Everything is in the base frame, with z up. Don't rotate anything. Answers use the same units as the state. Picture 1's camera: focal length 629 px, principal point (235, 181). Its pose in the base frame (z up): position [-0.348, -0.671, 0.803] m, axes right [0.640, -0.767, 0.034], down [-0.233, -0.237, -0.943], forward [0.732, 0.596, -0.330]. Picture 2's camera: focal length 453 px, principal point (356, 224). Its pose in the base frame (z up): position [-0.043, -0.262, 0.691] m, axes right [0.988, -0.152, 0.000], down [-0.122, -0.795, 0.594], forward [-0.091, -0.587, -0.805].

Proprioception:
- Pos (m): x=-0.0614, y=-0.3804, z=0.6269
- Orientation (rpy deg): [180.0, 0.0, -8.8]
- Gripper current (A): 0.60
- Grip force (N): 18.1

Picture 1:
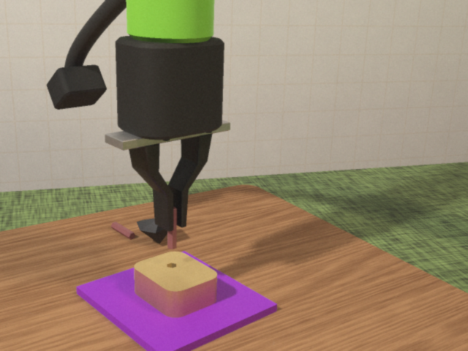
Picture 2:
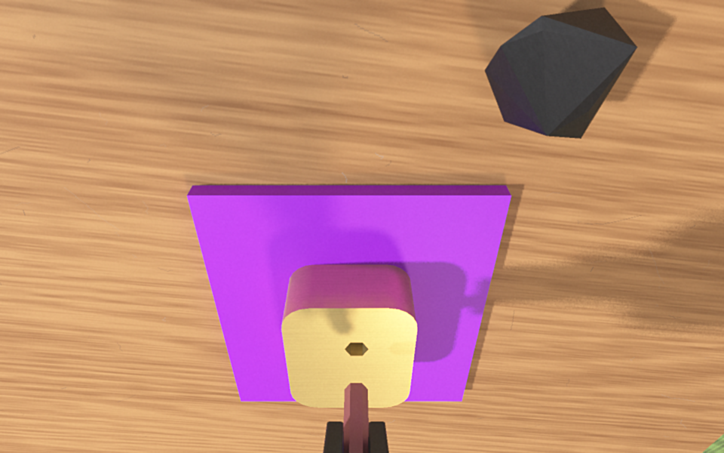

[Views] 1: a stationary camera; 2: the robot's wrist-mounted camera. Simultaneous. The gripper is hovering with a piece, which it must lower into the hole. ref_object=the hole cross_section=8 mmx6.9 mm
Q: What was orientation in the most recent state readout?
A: [180.0, 0.0, -8.8]

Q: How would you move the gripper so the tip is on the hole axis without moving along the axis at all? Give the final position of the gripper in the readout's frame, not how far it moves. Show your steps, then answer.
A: Now at x=-0.0614, y=-0.3804, z=0.6269
Move by x=0.0002, y=0.0003, z=0.0000
x: -0.0614 + 0.0002 = -0.0612
y: -0.3804 + 0.0003 = -0.3801
z: 0.6269 + 0.0000 = 0.6269
Final answer: x=-0.0612, y=-0.3801, z=0.6269

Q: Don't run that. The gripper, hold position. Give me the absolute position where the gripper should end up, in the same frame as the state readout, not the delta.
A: x=-0.0614, y=-0.3804, z=0.6269
